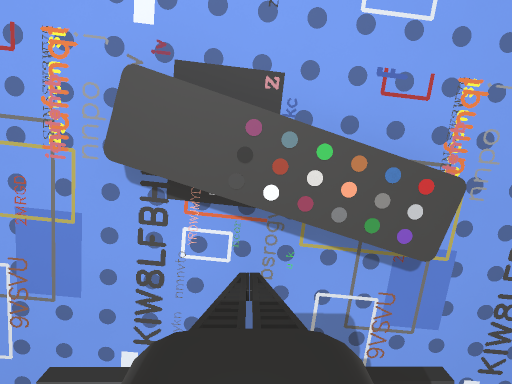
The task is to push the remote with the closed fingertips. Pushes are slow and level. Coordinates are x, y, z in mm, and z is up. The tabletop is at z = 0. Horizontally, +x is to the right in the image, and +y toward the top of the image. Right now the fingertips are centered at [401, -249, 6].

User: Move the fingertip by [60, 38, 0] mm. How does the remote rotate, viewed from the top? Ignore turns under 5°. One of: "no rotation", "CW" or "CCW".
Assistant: CCW

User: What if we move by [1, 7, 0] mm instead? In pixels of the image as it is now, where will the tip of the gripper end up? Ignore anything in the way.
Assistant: [251, 264]

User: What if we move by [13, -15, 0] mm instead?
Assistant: [275, 304]

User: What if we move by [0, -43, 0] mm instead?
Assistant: [249, 354]

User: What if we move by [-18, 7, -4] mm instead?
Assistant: [213, 261]

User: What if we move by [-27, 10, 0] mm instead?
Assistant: [195, 259]
